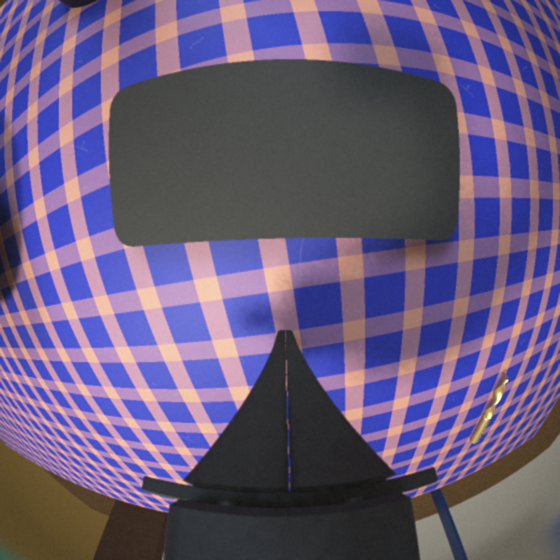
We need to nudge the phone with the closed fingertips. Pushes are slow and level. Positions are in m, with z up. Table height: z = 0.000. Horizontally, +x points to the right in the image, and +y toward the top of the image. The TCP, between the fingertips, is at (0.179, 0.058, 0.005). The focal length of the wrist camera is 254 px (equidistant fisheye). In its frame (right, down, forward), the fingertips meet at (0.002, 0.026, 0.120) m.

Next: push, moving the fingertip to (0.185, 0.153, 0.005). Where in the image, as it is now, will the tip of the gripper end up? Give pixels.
(300, 121)

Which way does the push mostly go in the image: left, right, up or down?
up

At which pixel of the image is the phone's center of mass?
(286, 144)

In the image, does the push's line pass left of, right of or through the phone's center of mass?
Right of it

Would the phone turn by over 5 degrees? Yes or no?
Yes

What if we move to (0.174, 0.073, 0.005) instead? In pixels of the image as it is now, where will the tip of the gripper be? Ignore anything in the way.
(273, 304)

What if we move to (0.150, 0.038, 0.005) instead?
(230, 364)
